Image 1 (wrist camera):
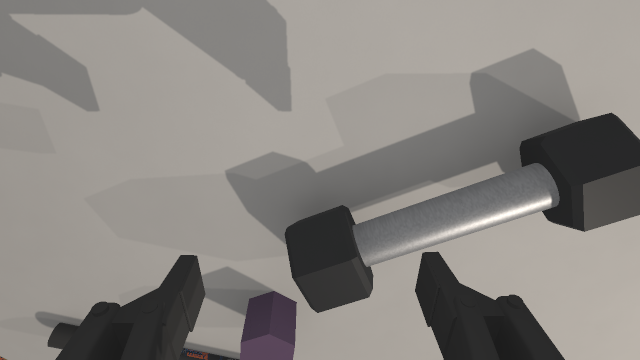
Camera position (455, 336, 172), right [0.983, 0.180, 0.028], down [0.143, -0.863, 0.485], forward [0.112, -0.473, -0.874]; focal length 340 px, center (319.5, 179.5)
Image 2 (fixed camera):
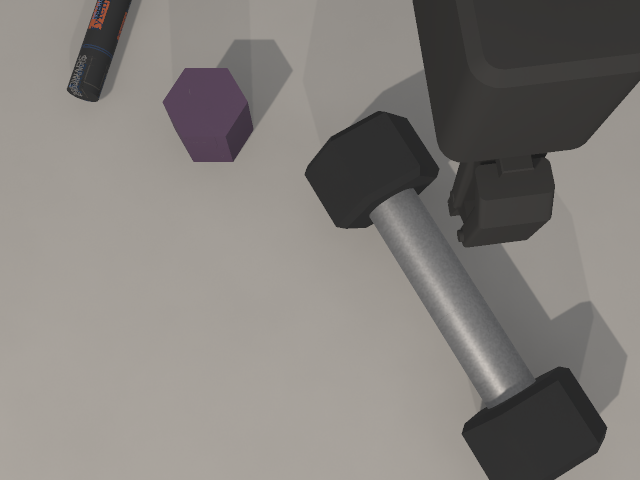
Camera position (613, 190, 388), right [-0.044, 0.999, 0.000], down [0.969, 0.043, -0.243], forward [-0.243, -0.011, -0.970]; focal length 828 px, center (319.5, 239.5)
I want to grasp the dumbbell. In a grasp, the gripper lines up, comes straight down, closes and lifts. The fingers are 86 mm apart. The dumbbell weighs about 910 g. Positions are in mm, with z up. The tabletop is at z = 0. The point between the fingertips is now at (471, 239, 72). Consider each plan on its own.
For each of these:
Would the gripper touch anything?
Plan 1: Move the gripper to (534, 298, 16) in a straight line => Yes.
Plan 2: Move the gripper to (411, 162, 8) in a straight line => Yes.
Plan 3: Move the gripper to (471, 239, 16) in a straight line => Yes.
